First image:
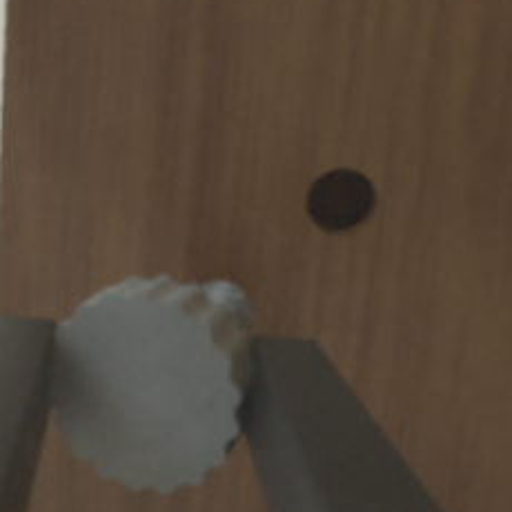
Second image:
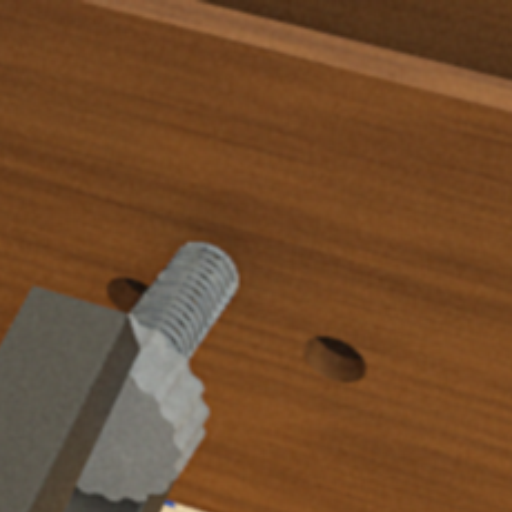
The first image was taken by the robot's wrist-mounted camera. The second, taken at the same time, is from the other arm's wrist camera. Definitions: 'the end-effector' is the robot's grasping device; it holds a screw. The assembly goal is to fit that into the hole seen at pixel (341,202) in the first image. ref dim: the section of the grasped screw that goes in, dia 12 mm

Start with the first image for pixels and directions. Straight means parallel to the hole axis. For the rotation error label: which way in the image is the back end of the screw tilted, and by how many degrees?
Left, 13°

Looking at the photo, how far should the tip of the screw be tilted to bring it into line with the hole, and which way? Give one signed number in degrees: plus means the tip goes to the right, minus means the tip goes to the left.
-13°

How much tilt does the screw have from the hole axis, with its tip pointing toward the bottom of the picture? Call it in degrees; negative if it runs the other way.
1

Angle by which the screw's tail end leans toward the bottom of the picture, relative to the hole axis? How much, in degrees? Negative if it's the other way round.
-1

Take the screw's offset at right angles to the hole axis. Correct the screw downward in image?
No

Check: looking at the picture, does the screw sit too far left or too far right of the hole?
Too far left

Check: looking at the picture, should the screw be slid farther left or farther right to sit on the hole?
Farther right
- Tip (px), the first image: (221, 311)
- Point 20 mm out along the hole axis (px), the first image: (354, 224)
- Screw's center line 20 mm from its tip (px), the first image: (188, 343)
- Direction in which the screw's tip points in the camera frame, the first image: [0.40, -0.15, 0.90]
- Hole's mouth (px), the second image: (334, 359)
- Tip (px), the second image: (207, 271)
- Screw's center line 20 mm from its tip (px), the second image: (157, 339)
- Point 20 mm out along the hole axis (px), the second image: (294, 445)
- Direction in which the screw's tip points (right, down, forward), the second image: [0.33, -0.68, 0.66]
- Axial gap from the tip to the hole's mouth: 0.0040 m
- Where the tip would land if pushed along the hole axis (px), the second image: (216, 254)
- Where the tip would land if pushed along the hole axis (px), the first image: (222, 305)
